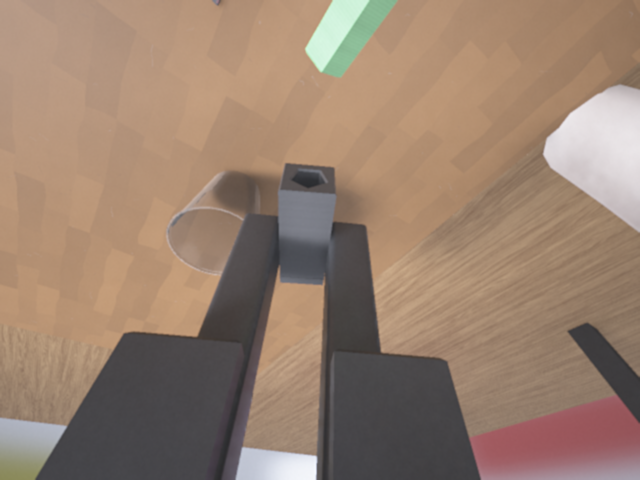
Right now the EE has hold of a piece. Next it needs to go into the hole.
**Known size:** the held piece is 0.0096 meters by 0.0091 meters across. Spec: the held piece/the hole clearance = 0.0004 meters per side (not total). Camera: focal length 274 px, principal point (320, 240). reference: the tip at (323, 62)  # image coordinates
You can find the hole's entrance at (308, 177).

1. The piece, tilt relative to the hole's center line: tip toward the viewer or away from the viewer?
away
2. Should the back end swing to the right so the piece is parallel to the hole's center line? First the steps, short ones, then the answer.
Tip at (323, 62)
10 mm back along its center line: (351, 19)
If it were straight, that would be at (327, 4)
The difference has a component of 24.6 px to the right
At about 4.99 px/mm, that's 24.6 / 4.99 = 4.9 mm
Its back end leans asin(4.9 / 10) = 29° that way, so its tip points to the left
So: no
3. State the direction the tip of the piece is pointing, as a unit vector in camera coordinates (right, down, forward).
[-0.56, 0.40, 0.72]
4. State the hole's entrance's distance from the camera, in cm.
8.3 cm
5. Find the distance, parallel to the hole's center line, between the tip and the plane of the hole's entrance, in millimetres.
29.1 mm
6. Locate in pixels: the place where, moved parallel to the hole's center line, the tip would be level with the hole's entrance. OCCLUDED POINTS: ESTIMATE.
(313, 177)
